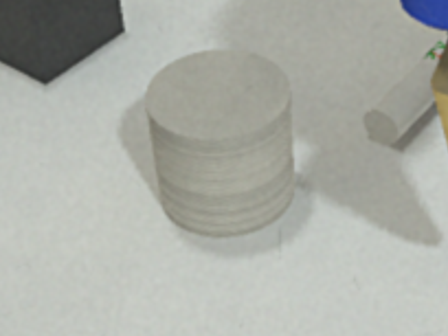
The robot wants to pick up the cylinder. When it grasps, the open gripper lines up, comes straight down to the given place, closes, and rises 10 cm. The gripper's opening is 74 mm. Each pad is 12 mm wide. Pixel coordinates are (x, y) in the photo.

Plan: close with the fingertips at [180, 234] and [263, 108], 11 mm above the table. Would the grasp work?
Yes.
